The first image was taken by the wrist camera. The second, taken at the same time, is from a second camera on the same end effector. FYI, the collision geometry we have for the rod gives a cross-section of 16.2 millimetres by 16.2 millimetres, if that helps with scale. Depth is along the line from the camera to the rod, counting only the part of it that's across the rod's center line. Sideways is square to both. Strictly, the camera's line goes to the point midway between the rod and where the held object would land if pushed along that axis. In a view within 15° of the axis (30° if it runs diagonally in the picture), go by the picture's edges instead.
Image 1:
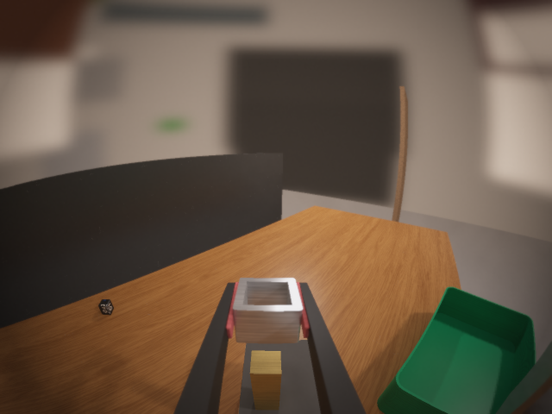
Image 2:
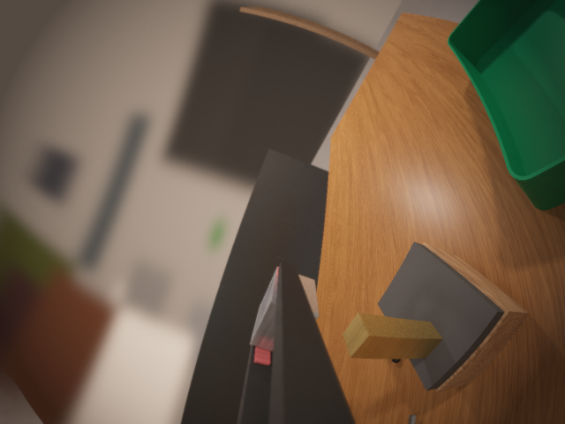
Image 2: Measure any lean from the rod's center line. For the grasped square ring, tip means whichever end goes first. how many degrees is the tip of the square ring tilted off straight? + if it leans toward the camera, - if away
+4°
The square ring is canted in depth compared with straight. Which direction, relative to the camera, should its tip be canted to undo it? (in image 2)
Away from the camera
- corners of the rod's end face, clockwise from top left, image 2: (358, 312), (369, 335), (350, 357), (342, 334)
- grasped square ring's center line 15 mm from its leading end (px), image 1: (267, 299)
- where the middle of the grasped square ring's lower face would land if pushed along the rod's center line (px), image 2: (352, 326)
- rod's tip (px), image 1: (265, 362)
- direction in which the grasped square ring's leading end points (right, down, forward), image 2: [0.93, 0.37, 0.03]
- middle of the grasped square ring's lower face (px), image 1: (267, 324)
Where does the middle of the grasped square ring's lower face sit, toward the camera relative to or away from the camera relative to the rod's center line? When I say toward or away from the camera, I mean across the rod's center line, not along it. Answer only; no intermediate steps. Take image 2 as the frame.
away
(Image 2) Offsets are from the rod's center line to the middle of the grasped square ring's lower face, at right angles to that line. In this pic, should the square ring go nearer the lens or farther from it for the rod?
Nearer
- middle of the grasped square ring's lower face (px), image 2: (303, 317)
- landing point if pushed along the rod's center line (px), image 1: (267, 355)
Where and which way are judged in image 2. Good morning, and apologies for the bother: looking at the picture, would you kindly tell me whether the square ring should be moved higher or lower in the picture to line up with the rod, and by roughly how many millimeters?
Lower, by 4 mm
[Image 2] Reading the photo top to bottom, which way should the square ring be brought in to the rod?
Toward the bottom
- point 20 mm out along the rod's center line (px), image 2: (317, 329)
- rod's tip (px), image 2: (354, 334)
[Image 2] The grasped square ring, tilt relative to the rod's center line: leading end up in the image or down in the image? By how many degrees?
down, 5°
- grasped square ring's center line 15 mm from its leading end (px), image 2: (272, 307)
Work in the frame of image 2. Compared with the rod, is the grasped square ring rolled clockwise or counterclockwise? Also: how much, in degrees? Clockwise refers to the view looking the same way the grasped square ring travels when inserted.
counterclockwise, 1°
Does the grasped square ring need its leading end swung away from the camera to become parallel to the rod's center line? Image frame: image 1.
yes
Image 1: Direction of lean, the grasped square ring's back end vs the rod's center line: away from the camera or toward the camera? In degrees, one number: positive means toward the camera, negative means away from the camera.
-6
